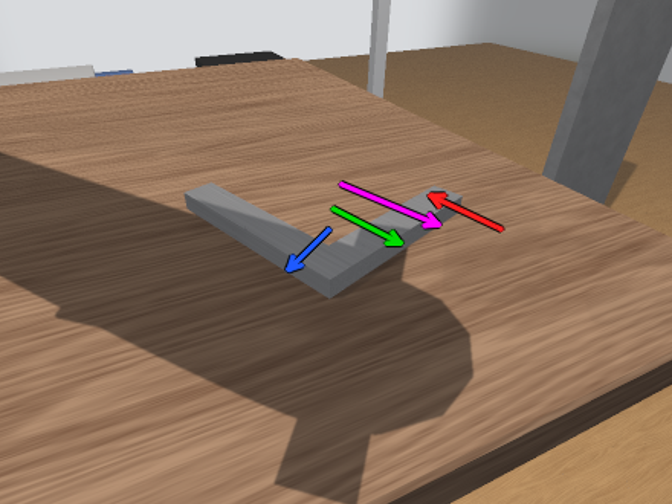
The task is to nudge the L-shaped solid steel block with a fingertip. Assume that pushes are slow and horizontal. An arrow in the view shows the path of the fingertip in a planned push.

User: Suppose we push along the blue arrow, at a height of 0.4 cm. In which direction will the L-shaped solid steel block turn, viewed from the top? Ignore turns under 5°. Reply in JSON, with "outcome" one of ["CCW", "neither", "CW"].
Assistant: {"outcome": "neither"}
